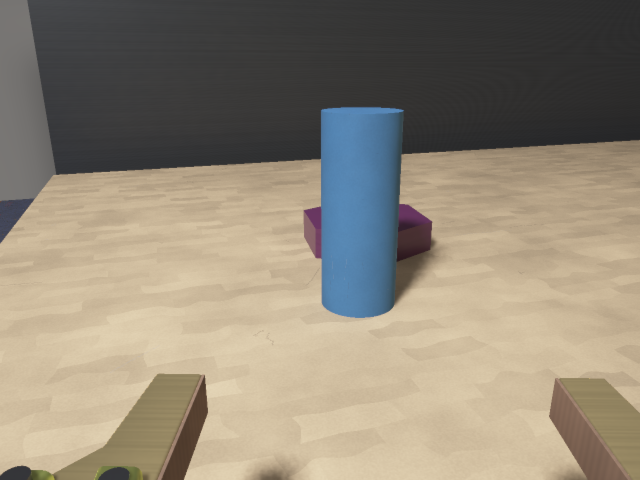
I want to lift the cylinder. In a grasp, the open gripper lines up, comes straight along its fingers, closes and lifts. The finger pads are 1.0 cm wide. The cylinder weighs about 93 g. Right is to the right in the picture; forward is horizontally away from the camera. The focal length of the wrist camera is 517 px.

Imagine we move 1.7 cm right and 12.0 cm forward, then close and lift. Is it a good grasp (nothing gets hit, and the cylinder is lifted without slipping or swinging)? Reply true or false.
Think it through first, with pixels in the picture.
Open fingertips: [304, 227] and [473, 228]
Their height above the table: 4.7 cm
Way in: clear.
Between the pads: nothing. They close 0.8 cm short of it.
Answer: false
